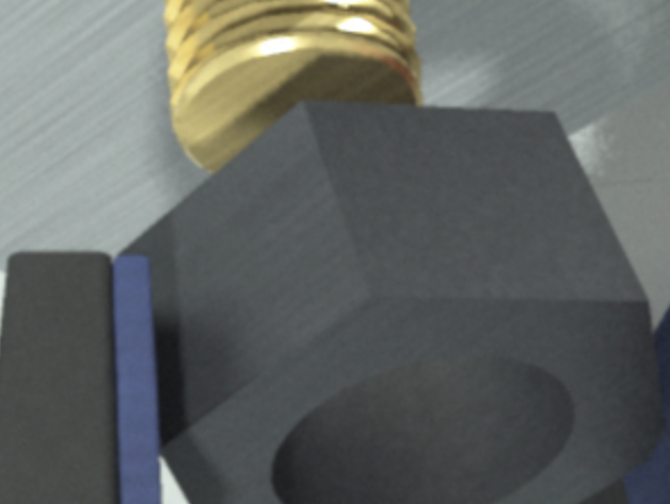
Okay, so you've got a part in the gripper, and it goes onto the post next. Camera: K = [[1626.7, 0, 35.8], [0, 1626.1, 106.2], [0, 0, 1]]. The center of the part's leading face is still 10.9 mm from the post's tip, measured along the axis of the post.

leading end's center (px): [355, 256]
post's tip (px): [299, 123]
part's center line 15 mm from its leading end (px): [413, 425]
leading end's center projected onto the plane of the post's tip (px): [338, 140]
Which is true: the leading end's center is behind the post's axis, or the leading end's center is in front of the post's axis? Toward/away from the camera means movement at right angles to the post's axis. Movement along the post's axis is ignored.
behind
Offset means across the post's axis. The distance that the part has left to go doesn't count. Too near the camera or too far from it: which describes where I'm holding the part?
Too far from it.
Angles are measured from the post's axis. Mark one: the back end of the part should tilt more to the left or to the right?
left
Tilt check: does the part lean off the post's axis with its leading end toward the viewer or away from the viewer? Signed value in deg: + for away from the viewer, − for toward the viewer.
5.0
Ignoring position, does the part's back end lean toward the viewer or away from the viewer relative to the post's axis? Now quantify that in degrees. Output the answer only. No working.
toward, 5.0 degrees
